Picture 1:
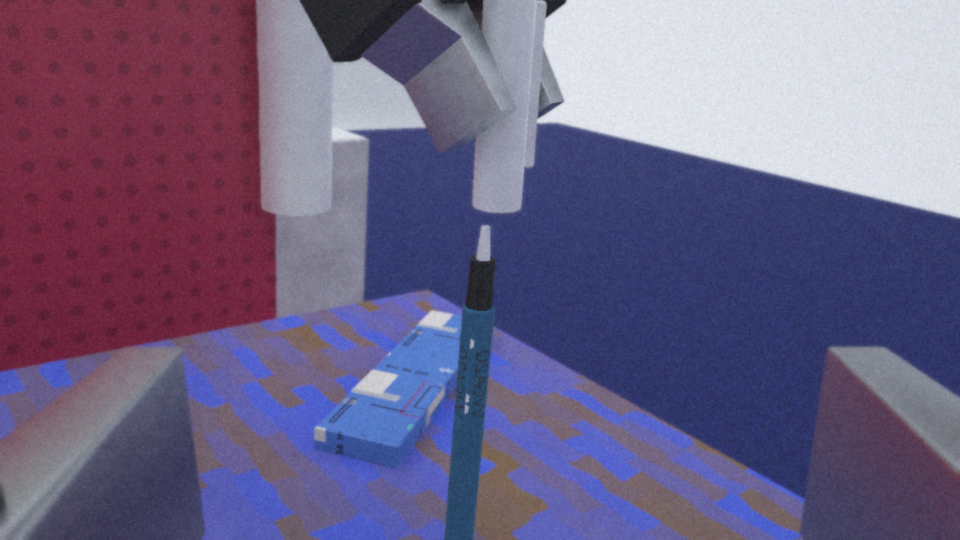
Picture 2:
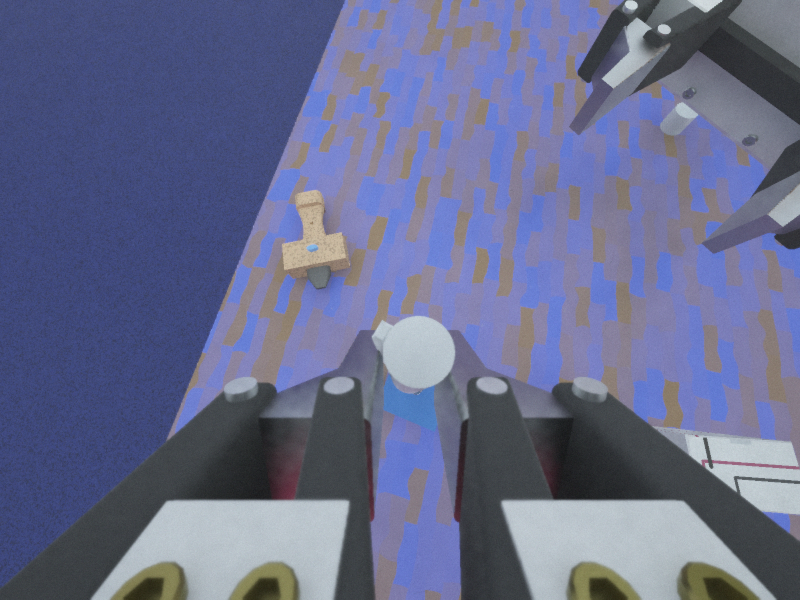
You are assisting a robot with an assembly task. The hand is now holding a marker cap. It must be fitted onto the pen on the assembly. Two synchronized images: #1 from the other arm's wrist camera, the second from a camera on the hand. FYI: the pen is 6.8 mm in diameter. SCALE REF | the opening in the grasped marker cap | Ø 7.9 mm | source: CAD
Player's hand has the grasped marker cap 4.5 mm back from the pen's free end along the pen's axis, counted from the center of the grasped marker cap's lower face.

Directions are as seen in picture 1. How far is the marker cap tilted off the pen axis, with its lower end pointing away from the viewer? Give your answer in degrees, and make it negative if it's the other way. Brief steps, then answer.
If it were straight, the marker cap would be seen about 76° from end-on
It's seen about 74° from end-on
Its rear end leans 76 - 74 = 2° toward the viewer, so its lower end points away from the viewer
Answer: 2
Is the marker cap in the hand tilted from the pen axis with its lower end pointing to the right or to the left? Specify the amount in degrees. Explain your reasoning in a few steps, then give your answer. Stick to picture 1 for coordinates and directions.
Lower end at (496, 206)
30 mm back along its center line: (504, 80)
If it were straight, that would be at (508, 80)
The difference has a component of 3.2 px to the left
At about 4.35 px/mm, that's 3.2 / 4.35 = 0.7 mm
Its rear end leans asin(0.7 / 30) = 1° that way, so its lower end points to the right
Answer: Right, 1 degree
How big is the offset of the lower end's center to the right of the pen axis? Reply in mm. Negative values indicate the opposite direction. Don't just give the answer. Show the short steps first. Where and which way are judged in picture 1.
Lower end at (496, 206), pen at (485, 226)
Gap along the axis ≈ 4.5 mm
Pushed straight on, it lands at (495, 224)
Its miss has a component of 9.1 px to the right
Scale that way ≈ 4.11 px/mm
Offset = 9.1 / 4.11 = 2.2 mm
Answer: 2.2
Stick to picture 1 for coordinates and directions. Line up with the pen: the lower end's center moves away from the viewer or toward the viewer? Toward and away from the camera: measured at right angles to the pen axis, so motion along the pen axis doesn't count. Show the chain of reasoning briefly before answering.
Lower end at (496, 206), pen at (485, 226)
Gap along the axis ≈ 4.5 mm
Pushed straight on, it lands at (495, 224)
Its miss has a component of 2.6 px away from the viewer
Scale that way ≈ 1.1 px/mm
Offset = 2.6 / 1.1 = 2.4 mm
Answer: Toward
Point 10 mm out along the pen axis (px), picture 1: (489, 186)
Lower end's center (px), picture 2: (409, 373)
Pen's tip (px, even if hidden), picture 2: (419, 376)
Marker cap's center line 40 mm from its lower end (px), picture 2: (416, 357)
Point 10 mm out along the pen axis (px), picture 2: (420, 373)
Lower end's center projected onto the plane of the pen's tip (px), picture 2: (409, 375)
